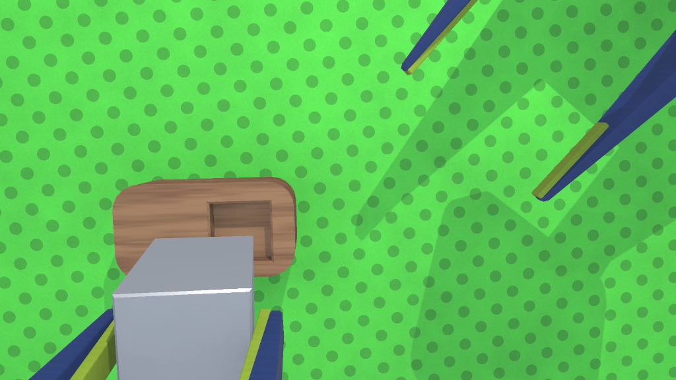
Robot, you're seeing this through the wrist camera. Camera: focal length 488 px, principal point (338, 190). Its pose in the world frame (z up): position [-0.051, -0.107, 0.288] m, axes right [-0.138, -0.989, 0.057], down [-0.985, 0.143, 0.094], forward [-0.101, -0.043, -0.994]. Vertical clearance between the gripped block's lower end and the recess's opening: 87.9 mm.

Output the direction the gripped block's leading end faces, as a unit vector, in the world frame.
[0.09, 0.10, -0.99]
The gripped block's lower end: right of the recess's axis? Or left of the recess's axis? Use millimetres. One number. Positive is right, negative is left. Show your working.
Leading end at (206, 281), recess at (240, 233)
Gap along the axis ≈ 87.9 mm
Pushed straight in, it lands at (246, 228)
Its miss has a component of 6.3 px right
Scale that way ≈ 2.18 px/mm
Offset = 6.3 / 2.18 = 2.9 mm
=> 2.9
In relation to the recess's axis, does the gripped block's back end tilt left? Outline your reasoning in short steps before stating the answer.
Leading end at (206, 281)
30 mm back along its center line: (193, 328)
If it were straight, that would be at (178, 319)
The difference has a component of 14.5 px right
At about 4.56 px/mm, that's 14.5 / 4.56 = 3.2 mm
Its back end leans asin(3.2 / 30) = 6° that way, so its leading end points left
=> No
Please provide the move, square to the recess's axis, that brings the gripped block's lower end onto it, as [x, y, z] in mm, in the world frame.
[-1.7, 3.2, 0.0]
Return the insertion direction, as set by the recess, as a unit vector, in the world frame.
[0.00, 0.00, -1.00]
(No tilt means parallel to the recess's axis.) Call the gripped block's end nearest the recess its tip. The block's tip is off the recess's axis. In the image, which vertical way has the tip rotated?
Up
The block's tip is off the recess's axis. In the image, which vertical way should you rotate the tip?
Down
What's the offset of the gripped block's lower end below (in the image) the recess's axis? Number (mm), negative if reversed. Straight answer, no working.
-2.1
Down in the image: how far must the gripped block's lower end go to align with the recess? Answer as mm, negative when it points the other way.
2.1
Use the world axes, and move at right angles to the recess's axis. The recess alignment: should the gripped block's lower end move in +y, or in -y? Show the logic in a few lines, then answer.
Move right ≈ -2.9 mm, along [-0.14, -0.99, 0.00]
Move down in the image ≈ 2.1 mm, along [-0.99, 0.14, 0.00]
y: -2.9 × -0.99 + 2.1 × 0.14 = 3.2 mm
=> +y
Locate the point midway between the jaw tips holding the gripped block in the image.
(198, 318)
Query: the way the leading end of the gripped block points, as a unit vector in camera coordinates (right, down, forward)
[-0.16, -0.17, 0.97]
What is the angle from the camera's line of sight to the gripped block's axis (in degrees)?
21
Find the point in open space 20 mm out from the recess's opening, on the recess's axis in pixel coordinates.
(233, 241)
